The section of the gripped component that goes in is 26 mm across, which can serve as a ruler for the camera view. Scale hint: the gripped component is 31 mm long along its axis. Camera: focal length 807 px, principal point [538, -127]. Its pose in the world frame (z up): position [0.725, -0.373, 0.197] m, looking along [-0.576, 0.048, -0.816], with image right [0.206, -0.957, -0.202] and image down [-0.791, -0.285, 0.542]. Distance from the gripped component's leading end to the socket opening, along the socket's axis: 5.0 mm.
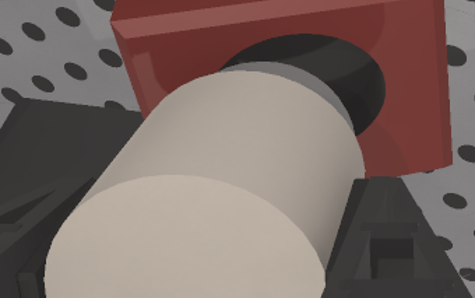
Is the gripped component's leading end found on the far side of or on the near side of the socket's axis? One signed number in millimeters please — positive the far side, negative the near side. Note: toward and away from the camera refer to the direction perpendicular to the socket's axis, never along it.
+2.3
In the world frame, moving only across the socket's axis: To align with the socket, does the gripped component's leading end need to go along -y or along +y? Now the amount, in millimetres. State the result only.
3.6 mm -y
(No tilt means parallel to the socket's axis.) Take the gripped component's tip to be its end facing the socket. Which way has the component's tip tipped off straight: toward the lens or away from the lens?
Away from the lens, by 14.9°.
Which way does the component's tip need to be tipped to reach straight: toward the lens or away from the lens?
Toward the lens, by 14.9°.
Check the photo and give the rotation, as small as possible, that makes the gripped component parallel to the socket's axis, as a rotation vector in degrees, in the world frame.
[15, -12, -7]
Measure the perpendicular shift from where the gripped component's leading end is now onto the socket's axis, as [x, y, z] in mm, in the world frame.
[2.3, -3.6, -1.9]
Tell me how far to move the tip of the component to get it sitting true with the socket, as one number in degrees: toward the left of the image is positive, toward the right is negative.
14.6°
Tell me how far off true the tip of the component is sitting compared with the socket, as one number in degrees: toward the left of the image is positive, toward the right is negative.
-14.6°
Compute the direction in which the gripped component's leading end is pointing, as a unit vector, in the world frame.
[-0.35, 0.14, -0.93]
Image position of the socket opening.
[299, 98]
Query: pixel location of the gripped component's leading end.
[269, 135]
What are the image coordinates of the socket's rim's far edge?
[296, 156]
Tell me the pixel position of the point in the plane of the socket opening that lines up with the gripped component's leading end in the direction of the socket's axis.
[271, 110]
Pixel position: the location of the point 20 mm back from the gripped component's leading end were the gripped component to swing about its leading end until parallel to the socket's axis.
[263, 257]
